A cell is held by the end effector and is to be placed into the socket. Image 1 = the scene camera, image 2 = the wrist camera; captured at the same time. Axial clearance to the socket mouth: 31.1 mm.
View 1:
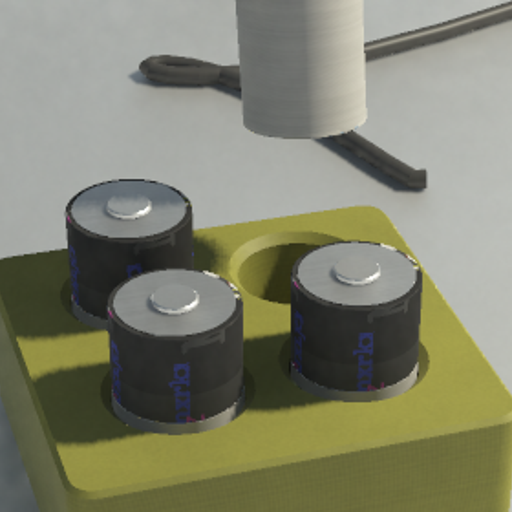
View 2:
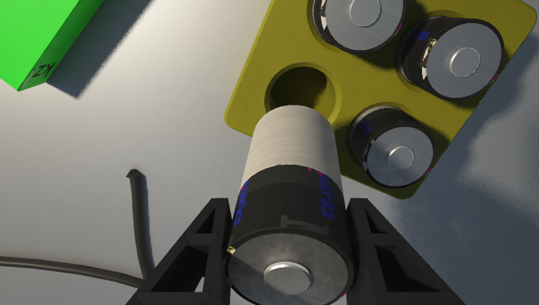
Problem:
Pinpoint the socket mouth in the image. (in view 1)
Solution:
[299, 267]

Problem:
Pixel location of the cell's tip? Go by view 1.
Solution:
[304, 121]

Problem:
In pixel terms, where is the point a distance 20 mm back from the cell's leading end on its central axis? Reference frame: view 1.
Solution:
[300, 26]

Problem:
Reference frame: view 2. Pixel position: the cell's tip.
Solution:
[293, 141]

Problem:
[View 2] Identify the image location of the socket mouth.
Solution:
[303, 101]

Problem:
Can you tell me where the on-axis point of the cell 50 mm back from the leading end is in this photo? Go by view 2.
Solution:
[287, 275]

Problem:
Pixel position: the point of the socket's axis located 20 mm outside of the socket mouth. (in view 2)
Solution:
[308, 116]

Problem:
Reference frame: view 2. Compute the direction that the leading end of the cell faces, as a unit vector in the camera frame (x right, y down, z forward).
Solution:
[0.08, -0.55, 0.83]

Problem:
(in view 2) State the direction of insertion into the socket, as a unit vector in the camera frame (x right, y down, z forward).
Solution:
[0.00, -0.39, 0.92]

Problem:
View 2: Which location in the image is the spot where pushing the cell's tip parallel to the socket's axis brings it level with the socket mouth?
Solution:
[288, 113]

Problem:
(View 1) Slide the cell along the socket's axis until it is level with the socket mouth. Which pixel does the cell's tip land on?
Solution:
[303, 249]

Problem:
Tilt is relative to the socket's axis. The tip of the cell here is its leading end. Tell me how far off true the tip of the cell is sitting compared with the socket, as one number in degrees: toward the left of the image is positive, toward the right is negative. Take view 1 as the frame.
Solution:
-3°

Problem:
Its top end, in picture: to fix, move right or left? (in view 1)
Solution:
right

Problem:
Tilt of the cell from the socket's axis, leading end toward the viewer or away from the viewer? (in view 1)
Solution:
Toward

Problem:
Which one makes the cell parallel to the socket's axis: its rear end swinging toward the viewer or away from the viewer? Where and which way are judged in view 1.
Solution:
Toward

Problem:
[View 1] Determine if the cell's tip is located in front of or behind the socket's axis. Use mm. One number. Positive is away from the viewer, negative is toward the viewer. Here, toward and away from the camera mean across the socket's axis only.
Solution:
+7.4

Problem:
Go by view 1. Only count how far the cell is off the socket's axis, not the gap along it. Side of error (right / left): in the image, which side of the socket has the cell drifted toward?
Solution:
Right

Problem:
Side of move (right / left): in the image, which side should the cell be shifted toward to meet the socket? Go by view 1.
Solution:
Left
